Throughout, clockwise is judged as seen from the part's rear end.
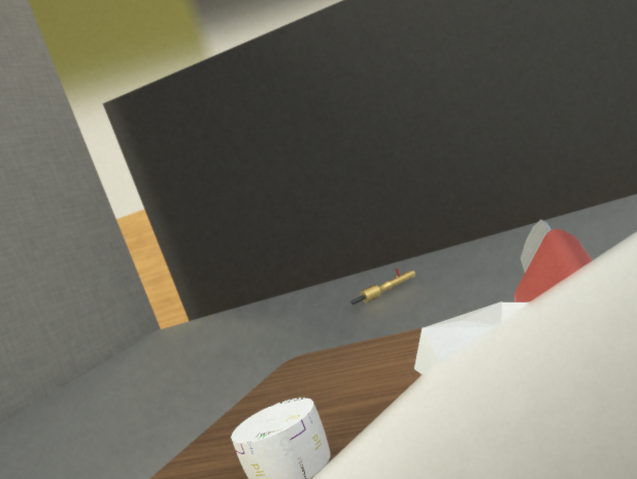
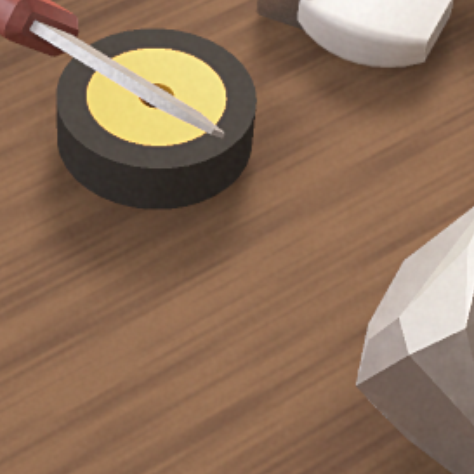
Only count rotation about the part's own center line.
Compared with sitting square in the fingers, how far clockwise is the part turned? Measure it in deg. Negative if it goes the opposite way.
25
